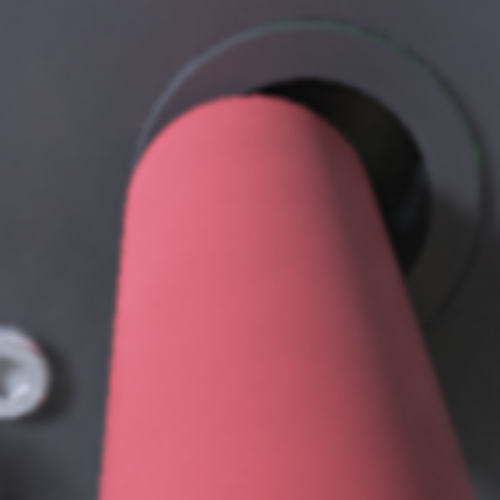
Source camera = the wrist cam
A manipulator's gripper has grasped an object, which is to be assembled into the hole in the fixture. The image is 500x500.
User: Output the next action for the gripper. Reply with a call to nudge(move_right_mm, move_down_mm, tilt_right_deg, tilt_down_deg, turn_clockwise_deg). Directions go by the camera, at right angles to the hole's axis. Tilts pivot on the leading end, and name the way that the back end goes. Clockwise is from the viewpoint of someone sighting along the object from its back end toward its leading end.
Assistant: nudge(3.5, -0.7, -3, 0, 0)
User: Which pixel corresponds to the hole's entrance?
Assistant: (306, 204)
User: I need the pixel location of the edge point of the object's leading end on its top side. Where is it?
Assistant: (249, 96)
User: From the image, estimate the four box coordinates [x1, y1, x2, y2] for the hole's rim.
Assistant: [181, 77, 432, 326]
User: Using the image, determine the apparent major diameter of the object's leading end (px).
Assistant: 246
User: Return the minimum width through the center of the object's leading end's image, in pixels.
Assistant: 241
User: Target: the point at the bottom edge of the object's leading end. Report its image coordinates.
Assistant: (251, 340)
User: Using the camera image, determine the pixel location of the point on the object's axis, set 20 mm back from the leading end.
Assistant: (261, 310)
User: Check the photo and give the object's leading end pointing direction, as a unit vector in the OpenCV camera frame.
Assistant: [-0.05, -0.41, 0.91]
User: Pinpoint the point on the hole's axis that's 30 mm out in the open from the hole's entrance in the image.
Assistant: (311, 343)
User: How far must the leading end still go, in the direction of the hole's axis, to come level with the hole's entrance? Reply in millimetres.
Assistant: Unclear when looking along the axis: about 0 to 7 mm. A side view would help.
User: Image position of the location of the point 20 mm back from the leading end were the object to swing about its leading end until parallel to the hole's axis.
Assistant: (245, 310)
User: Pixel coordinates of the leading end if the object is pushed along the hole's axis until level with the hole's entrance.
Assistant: (251, 215)
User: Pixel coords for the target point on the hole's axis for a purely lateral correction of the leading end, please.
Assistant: (307, 210)
